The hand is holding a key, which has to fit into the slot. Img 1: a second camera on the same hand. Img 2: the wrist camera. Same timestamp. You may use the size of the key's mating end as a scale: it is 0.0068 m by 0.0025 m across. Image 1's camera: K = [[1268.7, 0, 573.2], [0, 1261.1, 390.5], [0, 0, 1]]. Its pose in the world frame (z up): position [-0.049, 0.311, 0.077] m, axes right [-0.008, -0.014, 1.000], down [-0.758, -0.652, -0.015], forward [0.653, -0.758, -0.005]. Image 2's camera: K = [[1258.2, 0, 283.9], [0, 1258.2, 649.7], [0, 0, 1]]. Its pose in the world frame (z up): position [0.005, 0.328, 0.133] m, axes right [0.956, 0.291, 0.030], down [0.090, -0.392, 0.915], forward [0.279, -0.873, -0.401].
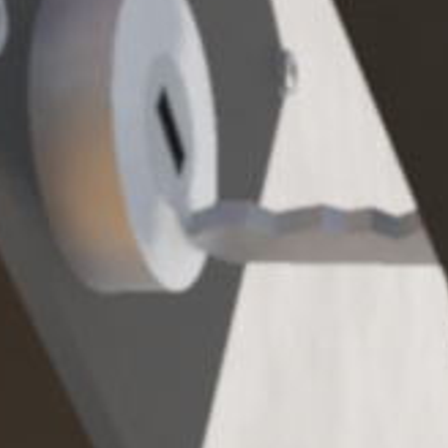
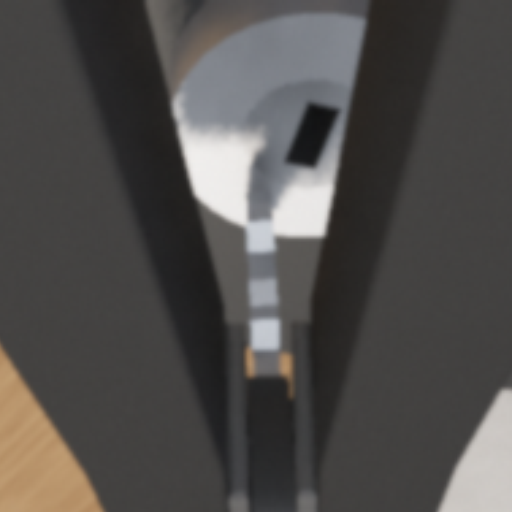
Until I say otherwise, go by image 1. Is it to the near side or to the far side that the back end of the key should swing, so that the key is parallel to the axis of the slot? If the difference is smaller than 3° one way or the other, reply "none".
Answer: near side

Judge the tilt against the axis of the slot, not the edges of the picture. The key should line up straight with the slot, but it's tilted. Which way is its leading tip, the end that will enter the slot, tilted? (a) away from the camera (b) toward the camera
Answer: b

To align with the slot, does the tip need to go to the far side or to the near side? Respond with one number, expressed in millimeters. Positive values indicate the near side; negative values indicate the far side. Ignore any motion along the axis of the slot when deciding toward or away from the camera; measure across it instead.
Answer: 3.4

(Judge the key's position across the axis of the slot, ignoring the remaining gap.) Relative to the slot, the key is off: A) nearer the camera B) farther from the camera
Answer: B

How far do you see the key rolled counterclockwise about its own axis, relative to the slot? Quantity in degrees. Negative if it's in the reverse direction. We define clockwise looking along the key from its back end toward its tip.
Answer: 17

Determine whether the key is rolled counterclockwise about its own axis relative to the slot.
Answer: yes

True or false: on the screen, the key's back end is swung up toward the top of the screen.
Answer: False

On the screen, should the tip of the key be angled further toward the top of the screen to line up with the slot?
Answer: No
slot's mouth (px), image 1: [170, 132]
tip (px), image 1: [192, 230]
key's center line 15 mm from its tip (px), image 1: [368, 233]
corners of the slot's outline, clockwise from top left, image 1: [163, 83], [185, 156], [178, 180], [154, 107]
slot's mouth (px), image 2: [311, 136]
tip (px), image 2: [258, 198]
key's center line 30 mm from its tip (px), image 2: [271, 476]
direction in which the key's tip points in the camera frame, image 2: [-0.05, -0.95, 0.32]
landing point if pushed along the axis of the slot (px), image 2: [258, 196]
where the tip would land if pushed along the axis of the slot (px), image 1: [189, 230]
